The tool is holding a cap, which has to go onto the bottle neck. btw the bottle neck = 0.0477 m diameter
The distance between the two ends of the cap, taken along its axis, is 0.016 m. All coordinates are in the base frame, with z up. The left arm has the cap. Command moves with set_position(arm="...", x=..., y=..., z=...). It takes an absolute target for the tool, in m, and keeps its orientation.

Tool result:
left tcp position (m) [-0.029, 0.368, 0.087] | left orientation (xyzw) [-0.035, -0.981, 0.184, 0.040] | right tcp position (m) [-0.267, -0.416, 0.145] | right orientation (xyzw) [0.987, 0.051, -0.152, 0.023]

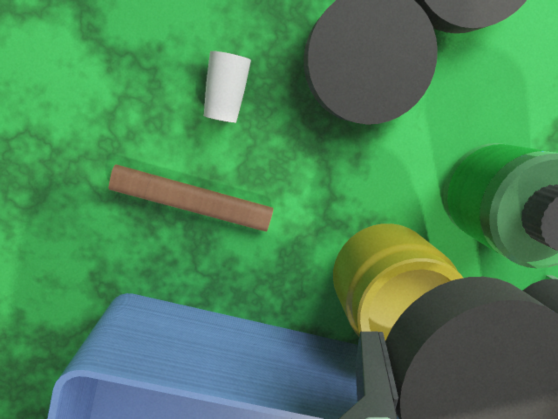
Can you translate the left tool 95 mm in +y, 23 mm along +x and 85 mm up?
set_position(arm="left", x=-0.006, y=0.463, z=0.172)
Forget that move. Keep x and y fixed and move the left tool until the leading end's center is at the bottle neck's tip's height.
set_position(arm="left", x=-0.029, y=0.368, z=0.046)
